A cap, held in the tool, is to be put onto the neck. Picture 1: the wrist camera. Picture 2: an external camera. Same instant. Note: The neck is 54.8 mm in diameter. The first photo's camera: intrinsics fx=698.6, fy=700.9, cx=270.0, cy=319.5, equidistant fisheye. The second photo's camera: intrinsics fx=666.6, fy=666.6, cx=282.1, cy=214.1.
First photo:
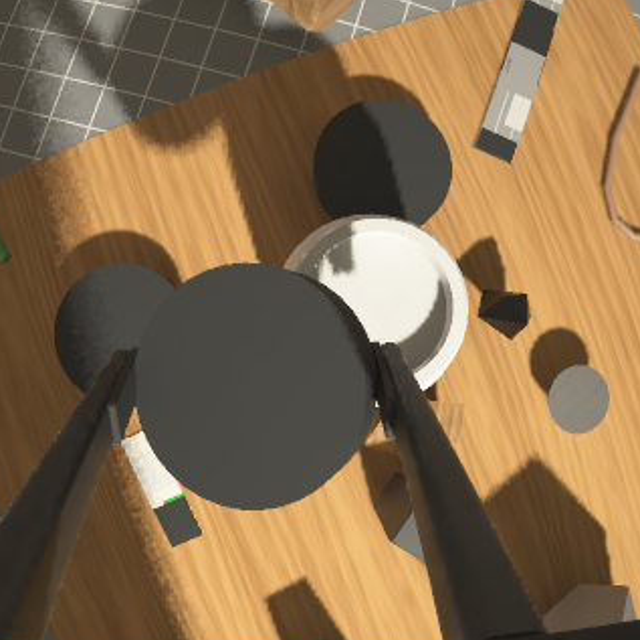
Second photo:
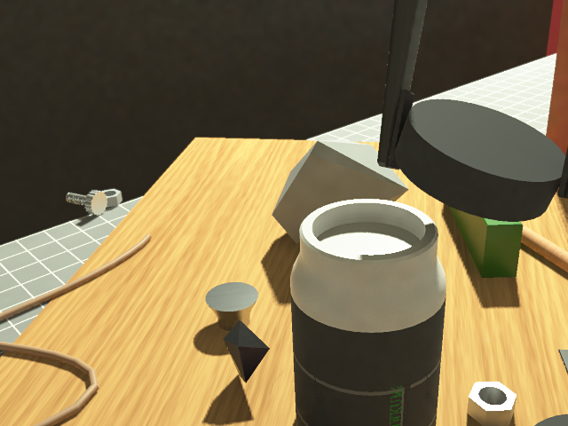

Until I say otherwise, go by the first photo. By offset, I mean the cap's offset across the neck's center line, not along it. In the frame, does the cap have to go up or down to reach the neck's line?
It has to go up in the frame.
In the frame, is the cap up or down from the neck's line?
It's down from the line in the frame.
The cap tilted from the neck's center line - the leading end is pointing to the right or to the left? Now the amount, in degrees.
Right, 17°
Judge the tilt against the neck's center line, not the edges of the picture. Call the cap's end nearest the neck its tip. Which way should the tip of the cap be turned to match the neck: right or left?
Left
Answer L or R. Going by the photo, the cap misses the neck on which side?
L
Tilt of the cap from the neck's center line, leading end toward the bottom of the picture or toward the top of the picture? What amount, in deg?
Up, 1°
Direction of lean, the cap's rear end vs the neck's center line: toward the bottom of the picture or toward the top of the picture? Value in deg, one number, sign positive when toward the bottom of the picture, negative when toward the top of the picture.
+1
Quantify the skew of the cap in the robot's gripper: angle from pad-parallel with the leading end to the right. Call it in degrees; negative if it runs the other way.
+17
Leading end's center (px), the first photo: (265, 382)
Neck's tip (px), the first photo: (379, 306)
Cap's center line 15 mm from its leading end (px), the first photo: (245, 387)
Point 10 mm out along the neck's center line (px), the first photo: (384, 304)
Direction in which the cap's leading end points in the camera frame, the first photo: [0.32, 0.00, 0.95]
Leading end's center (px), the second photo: (470, 175)
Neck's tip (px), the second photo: (368, 226)
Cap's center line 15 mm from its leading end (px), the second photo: (485, 141)
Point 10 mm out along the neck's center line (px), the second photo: (368, 204)
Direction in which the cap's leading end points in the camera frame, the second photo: [-0.22, 0.81, 0.55]
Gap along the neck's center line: 20 mm
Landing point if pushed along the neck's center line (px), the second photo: (466, 222)
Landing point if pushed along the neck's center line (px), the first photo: (268, 378)
